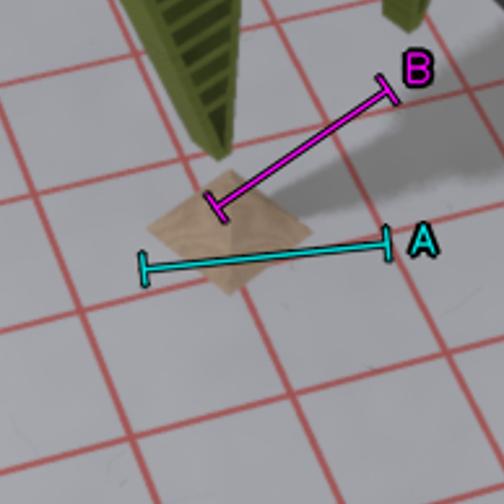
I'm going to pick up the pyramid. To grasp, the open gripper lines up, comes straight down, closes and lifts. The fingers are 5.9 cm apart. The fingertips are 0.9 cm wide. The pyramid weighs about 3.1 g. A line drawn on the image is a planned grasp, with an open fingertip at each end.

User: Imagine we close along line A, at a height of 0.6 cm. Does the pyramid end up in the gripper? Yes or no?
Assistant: No
